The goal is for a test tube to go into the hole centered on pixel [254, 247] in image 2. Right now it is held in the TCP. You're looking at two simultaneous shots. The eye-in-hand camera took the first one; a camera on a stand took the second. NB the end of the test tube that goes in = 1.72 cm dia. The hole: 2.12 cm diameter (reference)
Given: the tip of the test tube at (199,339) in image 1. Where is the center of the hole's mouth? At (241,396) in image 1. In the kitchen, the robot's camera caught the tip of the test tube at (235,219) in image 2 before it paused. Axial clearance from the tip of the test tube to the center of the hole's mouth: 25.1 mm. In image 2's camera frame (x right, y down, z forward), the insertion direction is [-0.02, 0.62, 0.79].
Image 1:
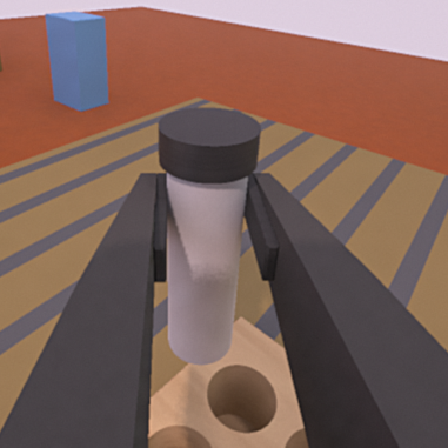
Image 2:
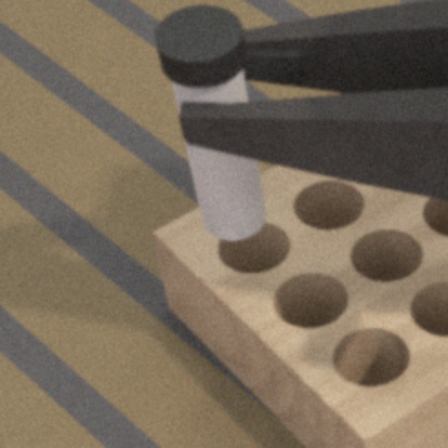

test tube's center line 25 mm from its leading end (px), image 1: (203,268)
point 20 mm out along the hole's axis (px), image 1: (250,352)
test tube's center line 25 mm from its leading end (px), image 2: (221,150)
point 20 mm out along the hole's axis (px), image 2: (246,196)
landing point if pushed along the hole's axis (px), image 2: (245,283)
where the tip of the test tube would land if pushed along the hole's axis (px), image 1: (194,395)
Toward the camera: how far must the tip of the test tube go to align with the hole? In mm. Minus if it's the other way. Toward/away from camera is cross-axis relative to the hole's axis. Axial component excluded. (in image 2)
-13.8
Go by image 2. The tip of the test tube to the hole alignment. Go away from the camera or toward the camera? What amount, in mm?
13.8 mm away
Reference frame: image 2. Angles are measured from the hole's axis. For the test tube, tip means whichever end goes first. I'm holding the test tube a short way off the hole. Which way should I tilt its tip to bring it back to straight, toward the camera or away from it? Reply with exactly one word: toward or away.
toward
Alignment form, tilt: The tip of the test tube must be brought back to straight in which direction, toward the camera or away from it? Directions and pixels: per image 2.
The tip must be brought back 2° toward the camera.
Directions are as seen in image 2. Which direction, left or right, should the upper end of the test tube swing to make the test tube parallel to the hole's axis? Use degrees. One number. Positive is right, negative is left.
1
